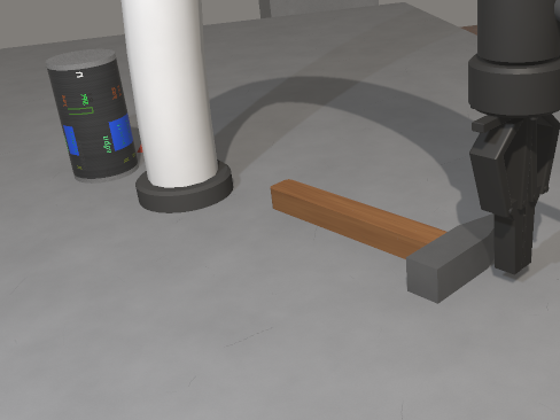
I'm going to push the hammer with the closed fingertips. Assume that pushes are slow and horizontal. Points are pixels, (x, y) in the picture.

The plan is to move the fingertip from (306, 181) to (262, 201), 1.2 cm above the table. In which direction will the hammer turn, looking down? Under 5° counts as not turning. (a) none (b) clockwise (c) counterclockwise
c
